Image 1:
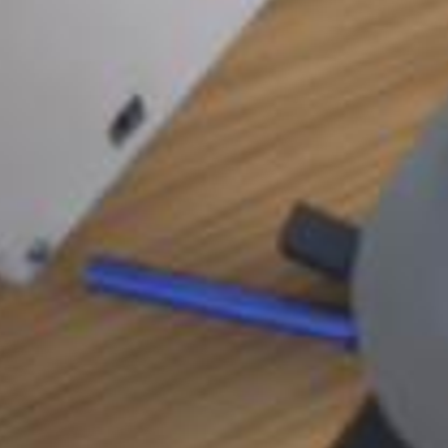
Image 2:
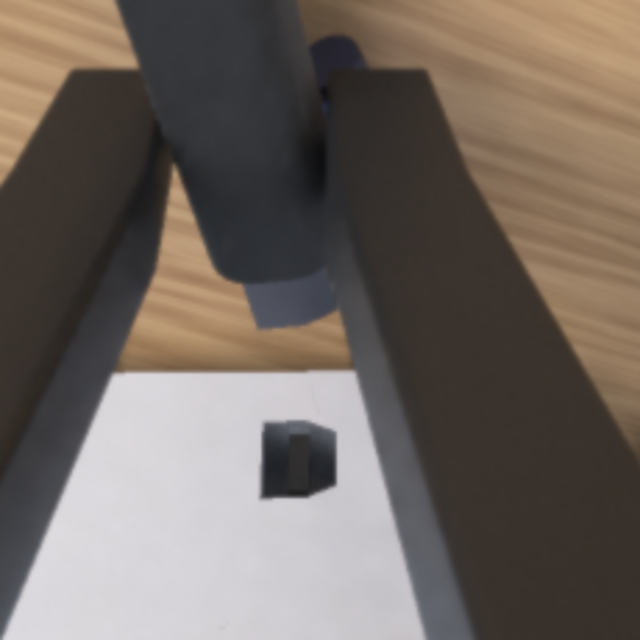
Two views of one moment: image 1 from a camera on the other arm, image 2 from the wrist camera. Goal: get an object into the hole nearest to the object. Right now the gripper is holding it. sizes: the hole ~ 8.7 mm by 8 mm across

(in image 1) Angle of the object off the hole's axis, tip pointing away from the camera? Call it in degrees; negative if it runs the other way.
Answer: -2
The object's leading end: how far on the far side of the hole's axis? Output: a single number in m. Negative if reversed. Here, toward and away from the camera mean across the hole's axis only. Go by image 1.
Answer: 0.0003
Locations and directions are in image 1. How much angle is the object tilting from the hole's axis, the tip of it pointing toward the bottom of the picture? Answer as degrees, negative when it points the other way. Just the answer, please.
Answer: 9
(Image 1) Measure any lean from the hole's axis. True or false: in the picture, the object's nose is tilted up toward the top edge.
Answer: False
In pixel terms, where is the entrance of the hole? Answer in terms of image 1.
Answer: [126, 122]
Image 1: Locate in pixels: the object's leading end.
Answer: [288, 229]
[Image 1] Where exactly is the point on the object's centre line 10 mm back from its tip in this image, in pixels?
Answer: [346, 254]
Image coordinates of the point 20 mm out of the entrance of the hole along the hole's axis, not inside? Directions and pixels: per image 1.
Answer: [227, 188]
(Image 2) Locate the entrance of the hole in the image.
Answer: [299, 458]
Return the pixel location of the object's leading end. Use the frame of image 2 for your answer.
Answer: [298, 289]
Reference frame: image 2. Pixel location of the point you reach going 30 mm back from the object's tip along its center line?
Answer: [236, 82]
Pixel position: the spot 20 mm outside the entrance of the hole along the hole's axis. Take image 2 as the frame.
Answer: [298, 359]
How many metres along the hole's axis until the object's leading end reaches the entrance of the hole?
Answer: 0.0319 m
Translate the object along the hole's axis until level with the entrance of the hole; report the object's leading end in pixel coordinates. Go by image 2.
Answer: [299, 456]
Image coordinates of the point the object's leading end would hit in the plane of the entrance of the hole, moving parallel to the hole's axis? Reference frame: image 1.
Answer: [126, 123]
